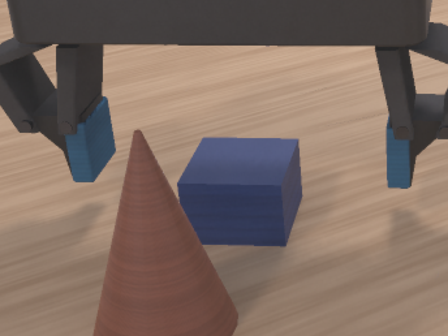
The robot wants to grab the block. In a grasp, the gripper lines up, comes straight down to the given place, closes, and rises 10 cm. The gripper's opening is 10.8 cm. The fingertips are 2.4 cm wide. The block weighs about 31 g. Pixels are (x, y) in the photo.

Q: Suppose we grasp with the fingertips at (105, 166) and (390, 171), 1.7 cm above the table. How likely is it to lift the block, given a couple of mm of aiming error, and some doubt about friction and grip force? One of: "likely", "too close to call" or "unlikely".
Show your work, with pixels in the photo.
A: Way in: clear.
The fingers overlap it by 0.8 cm from their tips.
Width at the pads: 3.6 cm
Once gripped, the pads press on it head-on.
Weight: about 31 g
Center of mass: (243, 190), 1.0 cm horizontally from the middle of where it's gripped
The pads can hold that.
Answer: likely
